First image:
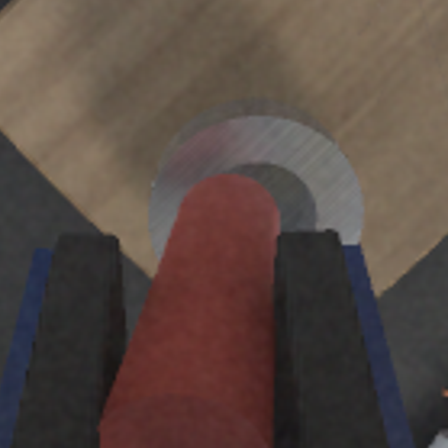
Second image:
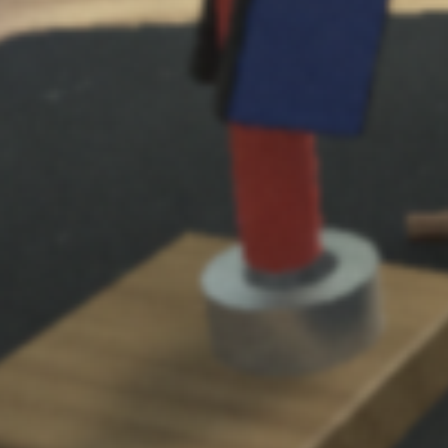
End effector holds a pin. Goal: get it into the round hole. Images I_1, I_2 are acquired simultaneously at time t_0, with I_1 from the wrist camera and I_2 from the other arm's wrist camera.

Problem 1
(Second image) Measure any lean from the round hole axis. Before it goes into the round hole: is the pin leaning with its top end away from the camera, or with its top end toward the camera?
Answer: toward

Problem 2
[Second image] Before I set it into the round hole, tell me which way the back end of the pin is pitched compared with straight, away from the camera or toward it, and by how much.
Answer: Toward the camera by 5°

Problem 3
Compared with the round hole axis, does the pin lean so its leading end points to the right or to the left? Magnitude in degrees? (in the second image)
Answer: left, 2 deg

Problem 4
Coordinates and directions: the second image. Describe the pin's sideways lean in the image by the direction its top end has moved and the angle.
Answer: Right, 2°

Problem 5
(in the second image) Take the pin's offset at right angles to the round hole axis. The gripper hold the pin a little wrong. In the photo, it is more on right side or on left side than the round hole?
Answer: Left side

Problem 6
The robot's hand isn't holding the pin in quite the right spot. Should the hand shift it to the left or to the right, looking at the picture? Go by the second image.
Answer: It should shift it to the right.

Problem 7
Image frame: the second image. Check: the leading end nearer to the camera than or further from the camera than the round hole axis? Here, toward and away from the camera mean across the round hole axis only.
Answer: nearer
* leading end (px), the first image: [228, 220]
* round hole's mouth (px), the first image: [256, 219]
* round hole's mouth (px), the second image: [290, 267]
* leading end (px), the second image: [281, 251]
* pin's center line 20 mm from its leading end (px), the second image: [272, 137]
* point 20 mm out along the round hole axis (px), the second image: [275, 153]
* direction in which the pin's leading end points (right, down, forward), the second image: [0.04, 0.94, 0.35]
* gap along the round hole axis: 4.9 mm
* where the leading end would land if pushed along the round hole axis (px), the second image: [285, 279]
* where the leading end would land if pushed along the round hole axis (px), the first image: [227, 208]
